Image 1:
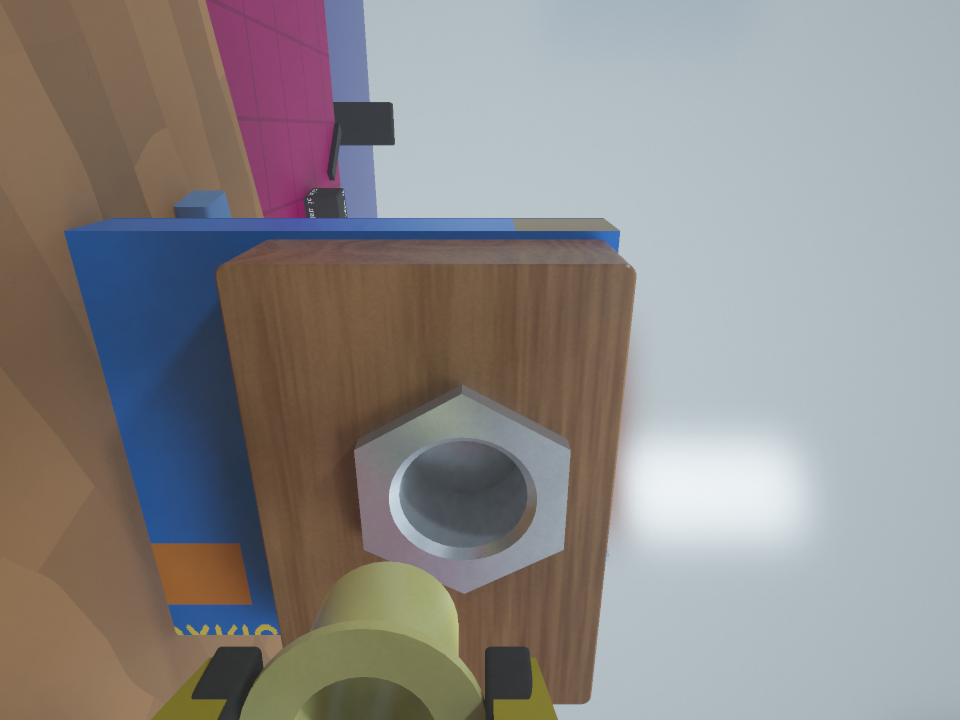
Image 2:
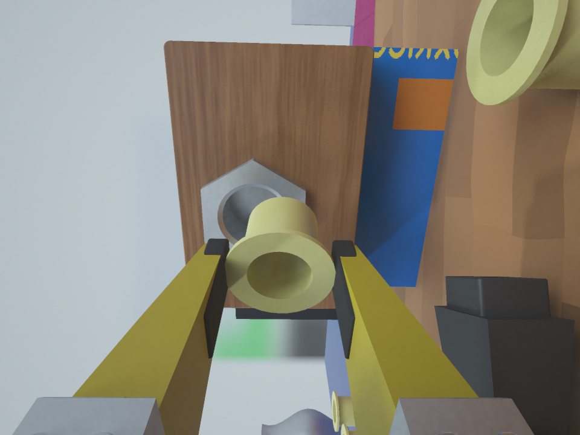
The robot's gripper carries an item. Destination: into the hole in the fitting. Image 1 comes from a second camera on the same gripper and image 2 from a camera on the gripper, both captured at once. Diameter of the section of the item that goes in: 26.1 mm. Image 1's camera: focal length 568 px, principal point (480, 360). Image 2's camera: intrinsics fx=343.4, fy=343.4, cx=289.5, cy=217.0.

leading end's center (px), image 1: (388, 626)
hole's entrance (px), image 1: (463, 502)
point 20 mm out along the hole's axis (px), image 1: (460, 566)
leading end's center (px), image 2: (282, 226)
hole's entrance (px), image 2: (253, 218)
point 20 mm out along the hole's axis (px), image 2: (249, 236)
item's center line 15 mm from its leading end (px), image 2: (281, 252)
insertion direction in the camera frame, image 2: [-0.02, -0.37, 0.93]
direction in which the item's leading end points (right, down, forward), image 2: [0.02, -0.58, 0.82]
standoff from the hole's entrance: 27.1 mm
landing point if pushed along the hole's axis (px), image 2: (282, 202)
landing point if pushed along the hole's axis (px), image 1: (405, 530)

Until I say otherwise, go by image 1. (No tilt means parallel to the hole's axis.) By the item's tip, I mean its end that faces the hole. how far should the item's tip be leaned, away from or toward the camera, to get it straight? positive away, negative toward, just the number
-14°

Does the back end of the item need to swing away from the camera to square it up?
Yes

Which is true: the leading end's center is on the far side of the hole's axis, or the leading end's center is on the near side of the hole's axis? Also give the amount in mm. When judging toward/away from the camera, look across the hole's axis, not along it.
far side, 9.5 mm

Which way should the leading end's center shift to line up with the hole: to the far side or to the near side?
near side

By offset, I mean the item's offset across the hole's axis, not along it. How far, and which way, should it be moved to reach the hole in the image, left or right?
12.2 mm right

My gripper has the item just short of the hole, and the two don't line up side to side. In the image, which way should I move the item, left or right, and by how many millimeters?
Right, 12.2 mm

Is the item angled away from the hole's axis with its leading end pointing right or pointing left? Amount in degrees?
0 degrees

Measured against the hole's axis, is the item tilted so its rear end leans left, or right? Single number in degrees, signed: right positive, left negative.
0
